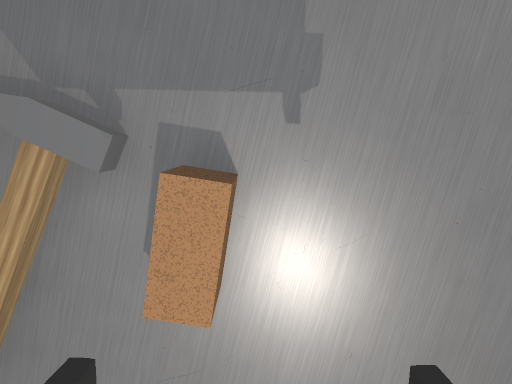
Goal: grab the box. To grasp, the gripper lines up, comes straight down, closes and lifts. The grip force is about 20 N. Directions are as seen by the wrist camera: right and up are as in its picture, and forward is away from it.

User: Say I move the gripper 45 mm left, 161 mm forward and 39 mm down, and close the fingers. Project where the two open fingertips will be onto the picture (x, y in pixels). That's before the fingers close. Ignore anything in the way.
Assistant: [136, 313] and [257, 316]

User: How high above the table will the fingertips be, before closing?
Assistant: 21 mm

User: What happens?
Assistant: The fingers miss it, and close on air.
